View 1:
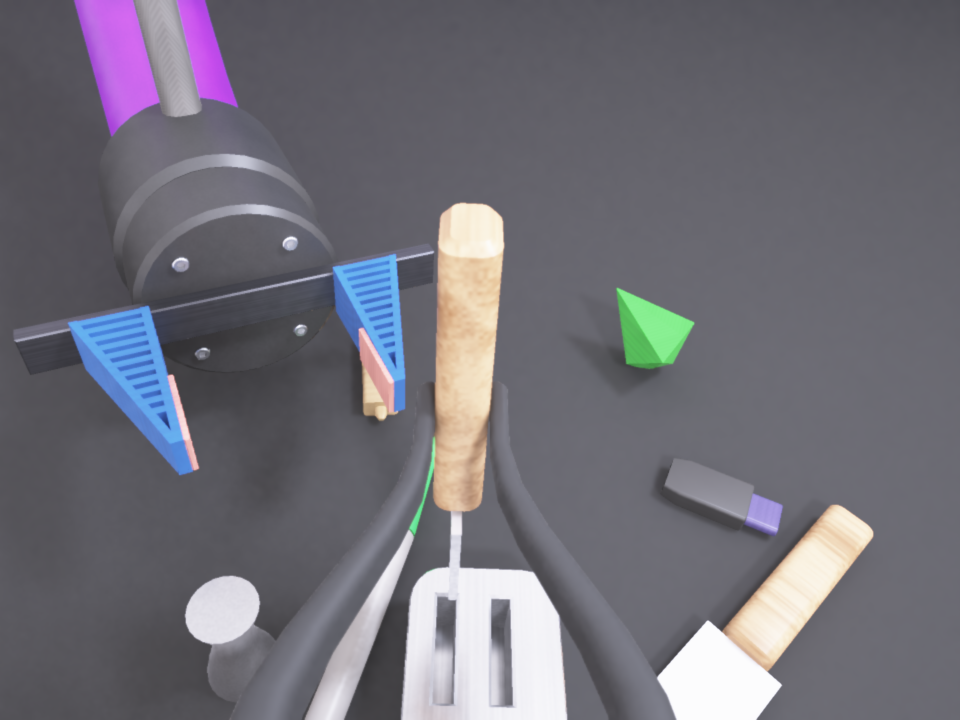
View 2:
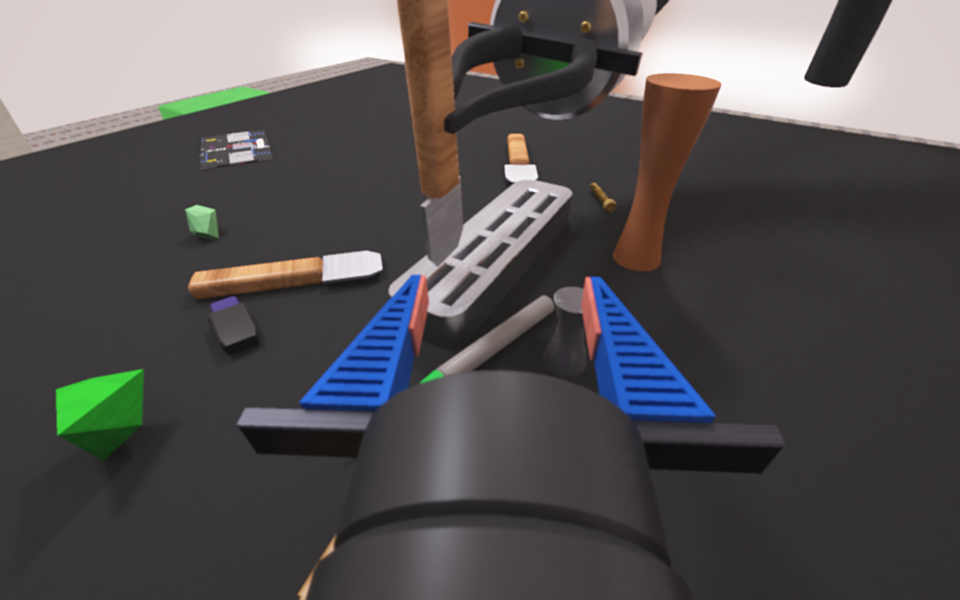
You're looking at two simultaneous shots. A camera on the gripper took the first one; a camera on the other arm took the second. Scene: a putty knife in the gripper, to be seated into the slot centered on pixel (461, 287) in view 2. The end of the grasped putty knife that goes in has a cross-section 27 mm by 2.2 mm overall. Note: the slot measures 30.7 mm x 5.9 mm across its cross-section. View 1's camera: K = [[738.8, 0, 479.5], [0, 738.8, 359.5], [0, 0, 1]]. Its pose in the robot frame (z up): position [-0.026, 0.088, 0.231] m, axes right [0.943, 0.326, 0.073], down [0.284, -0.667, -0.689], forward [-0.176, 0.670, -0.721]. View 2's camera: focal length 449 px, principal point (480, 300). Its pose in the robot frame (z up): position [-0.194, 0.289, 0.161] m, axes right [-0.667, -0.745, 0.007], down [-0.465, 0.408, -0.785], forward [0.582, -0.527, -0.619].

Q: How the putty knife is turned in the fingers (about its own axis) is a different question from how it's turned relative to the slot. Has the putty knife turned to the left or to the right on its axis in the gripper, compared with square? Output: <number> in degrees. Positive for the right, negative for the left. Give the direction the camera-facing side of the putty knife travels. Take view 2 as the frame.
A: 0
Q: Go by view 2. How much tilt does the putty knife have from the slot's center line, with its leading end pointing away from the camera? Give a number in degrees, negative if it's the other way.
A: 6
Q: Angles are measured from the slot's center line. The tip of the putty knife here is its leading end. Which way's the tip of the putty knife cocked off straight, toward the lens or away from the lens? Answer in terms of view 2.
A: Away
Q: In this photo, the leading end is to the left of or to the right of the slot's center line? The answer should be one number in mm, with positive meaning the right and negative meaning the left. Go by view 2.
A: -6.4
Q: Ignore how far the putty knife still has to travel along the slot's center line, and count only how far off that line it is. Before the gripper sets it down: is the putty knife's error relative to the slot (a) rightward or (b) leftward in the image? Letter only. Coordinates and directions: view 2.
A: b
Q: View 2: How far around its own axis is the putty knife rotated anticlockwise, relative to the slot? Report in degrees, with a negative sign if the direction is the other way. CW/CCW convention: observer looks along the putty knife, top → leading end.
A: 0
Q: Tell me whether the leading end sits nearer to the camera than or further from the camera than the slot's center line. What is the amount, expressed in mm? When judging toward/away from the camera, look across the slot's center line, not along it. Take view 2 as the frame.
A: Nearer, 8.3 mm
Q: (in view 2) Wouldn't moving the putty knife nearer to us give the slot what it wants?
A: No
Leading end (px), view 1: (453, 570)
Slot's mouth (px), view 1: (445, 646)
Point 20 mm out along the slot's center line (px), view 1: (448, 615)
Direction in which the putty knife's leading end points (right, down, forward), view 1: [-0.05, 0.76, 0.65]
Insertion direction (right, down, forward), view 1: [-0.07, 0.69, 0.72]
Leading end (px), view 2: (447, 256)
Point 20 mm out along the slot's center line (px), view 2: (460, 254)
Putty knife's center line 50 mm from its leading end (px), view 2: (437, 155)
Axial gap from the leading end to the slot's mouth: 24.4 mm
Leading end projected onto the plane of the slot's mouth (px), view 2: (449, 297)
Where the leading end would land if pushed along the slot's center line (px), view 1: (449, 611)
